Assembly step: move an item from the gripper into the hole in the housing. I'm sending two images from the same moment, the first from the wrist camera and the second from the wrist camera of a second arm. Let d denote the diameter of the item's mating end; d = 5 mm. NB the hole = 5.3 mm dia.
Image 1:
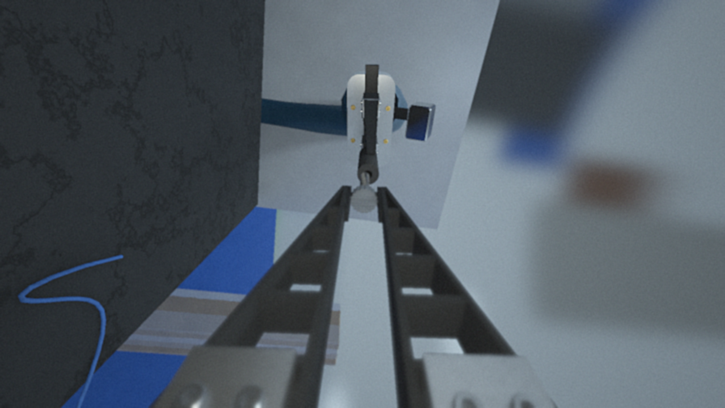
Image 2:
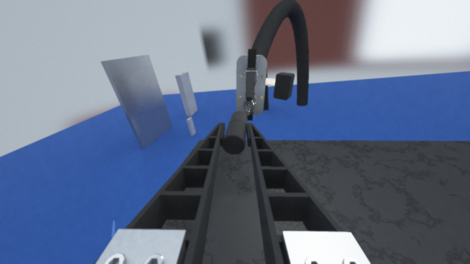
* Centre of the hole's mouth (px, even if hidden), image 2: [239, 118]
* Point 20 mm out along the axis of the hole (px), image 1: [368, 187]
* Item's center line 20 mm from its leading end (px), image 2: [248, 107]
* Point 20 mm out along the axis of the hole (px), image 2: [240, 111]
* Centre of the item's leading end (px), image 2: [247, 113]
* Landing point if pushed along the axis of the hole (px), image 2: [246, 121]
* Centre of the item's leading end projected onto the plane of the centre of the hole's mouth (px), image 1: [365, 164]
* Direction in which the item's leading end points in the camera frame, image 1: [0.02, -0.43, 0.90]
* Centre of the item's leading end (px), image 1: [364, 176]

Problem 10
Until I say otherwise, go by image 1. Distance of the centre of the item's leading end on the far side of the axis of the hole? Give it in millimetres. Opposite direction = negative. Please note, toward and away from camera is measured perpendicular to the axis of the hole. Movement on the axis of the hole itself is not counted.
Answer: -6.3

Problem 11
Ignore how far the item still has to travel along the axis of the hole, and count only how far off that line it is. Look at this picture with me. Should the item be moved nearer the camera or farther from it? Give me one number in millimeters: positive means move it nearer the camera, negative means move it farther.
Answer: -6.3 mm
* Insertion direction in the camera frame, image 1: [0.02, -0.43, 0.90]
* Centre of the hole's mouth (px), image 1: [368, 174]
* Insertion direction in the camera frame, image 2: [-0.10, 0.42, -0.90]
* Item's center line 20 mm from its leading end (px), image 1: [364, 191]

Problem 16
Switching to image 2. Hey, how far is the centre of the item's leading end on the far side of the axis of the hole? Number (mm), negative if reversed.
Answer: 1.3
